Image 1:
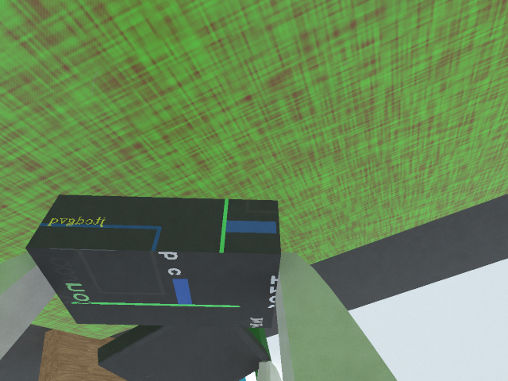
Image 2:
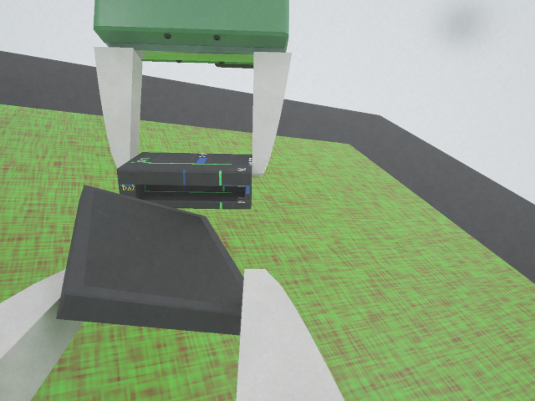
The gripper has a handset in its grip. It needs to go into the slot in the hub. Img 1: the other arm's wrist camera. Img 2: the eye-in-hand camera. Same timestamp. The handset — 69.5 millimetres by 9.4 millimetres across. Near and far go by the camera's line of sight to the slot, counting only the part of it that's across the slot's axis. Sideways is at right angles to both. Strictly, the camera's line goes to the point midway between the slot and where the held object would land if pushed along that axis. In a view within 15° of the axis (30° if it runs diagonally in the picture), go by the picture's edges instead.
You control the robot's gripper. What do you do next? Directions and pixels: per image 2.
Tilt the handset's rear end 20.8° to the left and 2.7° toward the top of the picture, pivoting on its leading end. Roll it 22.8° anticlockwise, as seen from its rear end. Shift the handset 20 mm to the right. Then push it straight in.
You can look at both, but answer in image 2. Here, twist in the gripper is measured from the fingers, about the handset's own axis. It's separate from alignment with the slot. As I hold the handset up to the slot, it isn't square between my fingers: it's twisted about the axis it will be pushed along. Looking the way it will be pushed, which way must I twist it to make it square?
Counterclockwise
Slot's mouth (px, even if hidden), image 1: (187, 296)
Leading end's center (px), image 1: (155, 322)
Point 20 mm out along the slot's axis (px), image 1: (191, 316)
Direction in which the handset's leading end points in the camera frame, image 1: [-0.33, -0.68, -0.66]
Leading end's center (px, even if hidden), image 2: (147, 208)
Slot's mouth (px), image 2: (190, 193)
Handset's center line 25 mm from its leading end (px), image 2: (151, 226)
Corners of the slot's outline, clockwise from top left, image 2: (135, 185), (244, 187), (244, 202), (136, 200)
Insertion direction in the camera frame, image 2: [-0.03, -0.33, 0.94]
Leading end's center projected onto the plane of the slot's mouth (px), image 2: (159, 193)
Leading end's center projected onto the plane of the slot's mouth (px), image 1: (145, 294)
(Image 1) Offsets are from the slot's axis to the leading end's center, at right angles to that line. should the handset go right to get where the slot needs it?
yes
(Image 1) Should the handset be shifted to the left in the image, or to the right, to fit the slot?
It should be shifted to the right.
